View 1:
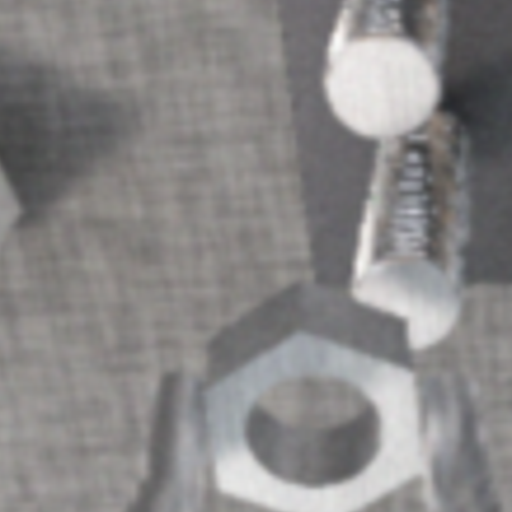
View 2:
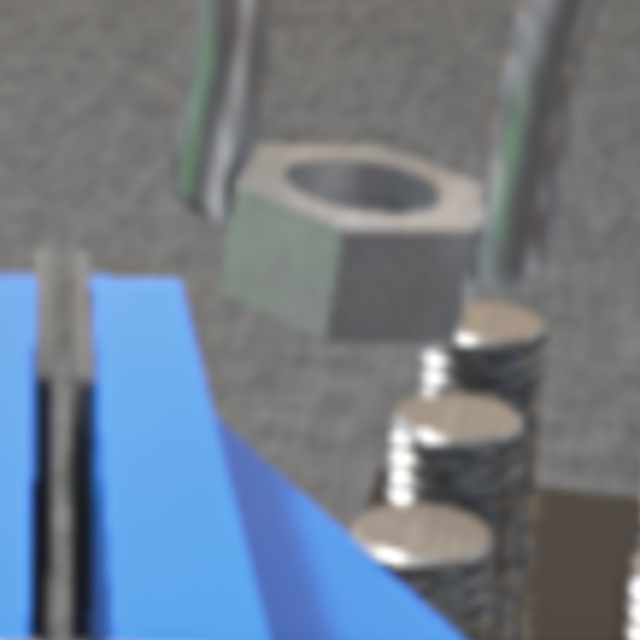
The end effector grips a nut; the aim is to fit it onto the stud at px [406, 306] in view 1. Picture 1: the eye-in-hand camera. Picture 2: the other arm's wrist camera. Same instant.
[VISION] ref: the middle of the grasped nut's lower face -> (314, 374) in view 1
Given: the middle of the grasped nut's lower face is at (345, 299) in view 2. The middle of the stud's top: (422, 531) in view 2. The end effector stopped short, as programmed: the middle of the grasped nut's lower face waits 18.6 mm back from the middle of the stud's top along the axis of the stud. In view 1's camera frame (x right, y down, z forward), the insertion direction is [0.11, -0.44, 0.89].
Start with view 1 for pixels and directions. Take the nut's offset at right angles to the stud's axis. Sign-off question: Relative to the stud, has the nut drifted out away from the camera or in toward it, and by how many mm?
In toward the camera, 1.4 mm
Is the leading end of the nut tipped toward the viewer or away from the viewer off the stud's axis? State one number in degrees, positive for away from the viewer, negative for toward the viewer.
1.2
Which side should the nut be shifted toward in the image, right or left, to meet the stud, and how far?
Right, 8.1 mm
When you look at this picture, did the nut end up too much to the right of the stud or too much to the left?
left
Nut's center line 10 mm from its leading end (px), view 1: (314, 431)
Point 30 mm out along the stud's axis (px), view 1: (385, 466)
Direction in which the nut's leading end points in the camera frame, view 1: [0.00, -0.43, 0.90]
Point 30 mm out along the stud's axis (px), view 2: (438, 189)
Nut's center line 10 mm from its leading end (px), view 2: (363, 187)
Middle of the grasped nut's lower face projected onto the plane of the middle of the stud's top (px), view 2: (338, 503)
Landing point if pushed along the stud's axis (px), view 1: (333, 282)
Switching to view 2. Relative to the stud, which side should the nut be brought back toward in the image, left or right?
Right
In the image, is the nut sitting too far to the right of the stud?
No
